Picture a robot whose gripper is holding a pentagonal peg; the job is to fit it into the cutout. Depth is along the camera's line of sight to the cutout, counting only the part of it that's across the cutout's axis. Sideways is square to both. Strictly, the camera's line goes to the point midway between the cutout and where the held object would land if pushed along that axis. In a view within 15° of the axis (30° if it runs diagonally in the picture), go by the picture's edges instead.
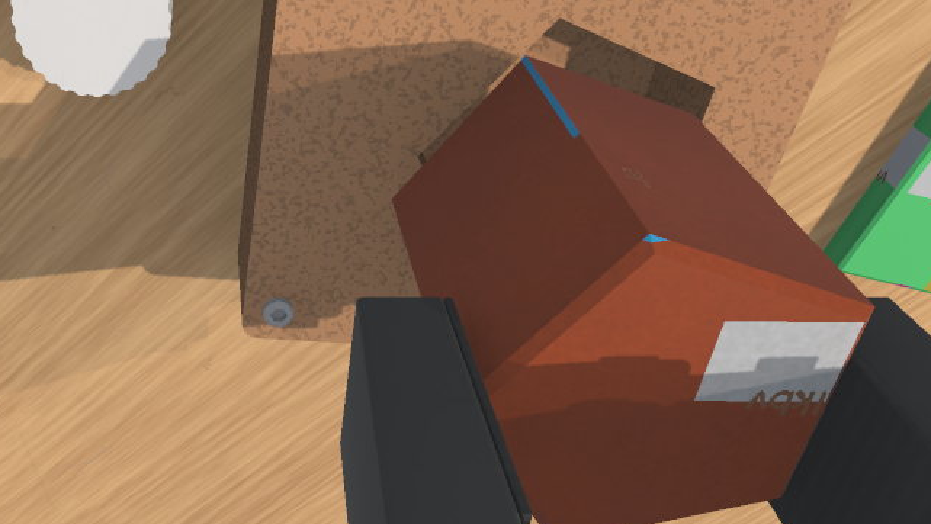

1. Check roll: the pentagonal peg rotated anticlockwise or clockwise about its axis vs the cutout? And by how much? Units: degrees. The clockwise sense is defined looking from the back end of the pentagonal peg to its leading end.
4 degrees anticlockwise
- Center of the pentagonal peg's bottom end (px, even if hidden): (541, 195)
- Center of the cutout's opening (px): (564, 165)
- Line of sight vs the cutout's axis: 31 degrees
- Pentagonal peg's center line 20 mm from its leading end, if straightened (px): (583, 269)
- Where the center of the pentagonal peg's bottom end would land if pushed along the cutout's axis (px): (529, 176)
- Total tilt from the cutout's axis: 1 degree
